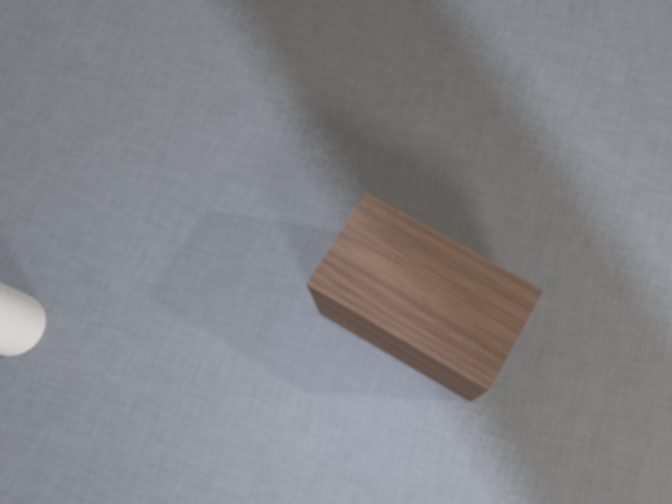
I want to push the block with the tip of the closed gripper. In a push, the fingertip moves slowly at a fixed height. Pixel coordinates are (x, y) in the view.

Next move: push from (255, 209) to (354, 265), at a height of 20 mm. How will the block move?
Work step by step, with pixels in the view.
In the view, it goes mostly right.
The center of mass is at (421, 302).
The push's line passes through the center of mass.
Pushing right, through the center of mass, slides it with almost no turn.
Answer: It slides along with almost no turn.
